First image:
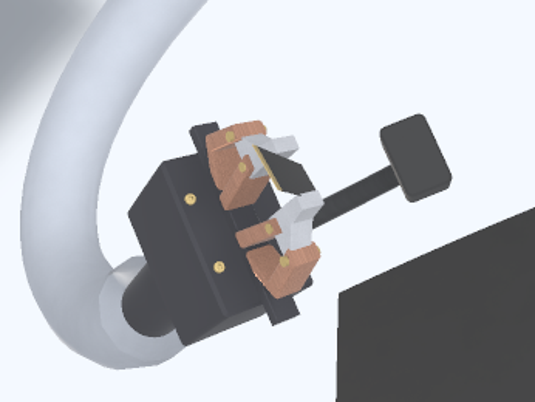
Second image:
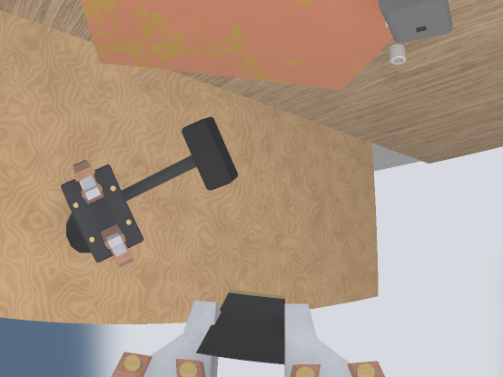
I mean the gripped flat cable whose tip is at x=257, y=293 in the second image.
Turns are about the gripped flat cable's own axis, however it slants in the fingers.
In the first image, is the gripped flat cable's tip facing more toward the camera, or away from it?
Toward
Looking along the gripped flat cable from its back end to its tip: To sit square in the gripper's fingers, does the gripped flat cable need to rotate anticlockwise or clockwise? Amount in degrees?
5.6 degrees anticlockwise
